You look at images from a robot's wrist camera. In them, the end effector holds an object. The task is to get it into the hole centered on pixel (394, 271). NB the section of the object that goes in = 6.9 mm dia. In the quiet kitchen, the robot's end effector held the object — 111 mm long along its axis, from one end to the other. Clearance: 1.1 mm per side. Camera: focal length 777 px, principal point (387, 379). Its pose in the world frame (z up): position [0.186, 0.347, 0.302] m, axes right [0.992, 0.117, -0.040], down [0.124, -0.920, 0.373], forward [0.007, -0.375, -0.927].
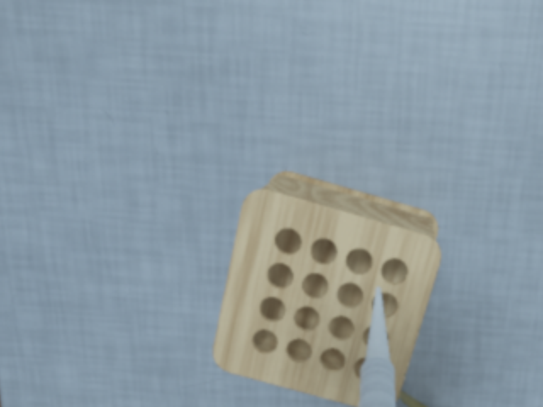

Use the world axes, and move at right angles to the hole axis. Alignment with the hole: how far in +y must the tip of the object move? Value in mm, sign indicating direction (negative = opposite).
0.8
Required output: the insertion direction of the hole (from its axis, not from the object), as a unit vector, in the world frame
[0.00, 0.00, -1.00]
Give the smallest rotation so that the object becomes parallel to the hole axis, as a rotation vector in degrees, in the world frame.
[-10, -4, 0]
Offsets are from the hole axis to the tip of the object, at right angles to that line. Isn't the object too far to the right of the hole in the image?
No
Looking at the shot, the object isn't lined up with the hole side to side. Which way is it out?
Left
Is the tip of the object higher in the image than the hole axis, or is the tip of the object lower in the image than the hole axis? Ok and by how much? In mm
lower, 0.3 mm
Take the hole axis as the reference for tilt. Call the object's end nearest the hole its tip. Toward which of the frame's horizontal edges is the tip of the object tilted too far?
Toward the top edge
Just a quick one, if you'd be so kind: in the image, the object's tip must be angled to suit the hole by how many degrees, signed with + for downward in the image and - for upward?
+10.8°
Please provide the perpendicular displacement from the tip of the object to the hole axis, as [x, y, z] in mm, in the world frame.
[4.2, 0.8, 0.0]
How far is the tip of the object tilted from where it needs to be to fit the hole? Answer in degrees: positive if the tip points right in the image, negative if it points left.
-2.5°
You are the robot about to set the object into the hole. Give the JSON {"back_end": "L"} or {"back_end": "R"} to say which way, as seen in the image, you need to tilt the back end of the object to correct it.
{"back_end": "L"}
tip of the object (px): (378, 288)
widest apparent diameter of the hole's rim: 27 px
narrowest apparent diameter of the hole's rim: 26 px
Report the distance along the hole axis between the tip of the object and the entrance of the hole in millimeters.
Unclear from nearly end-on: probably 9 to 36 mm. A look from the side would help.
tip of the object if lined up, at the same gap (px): (392, 288)
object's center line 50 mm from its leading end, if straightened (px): (368, 342)
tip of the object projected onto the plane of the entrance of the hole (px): (381, 272)
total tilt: 11.1°
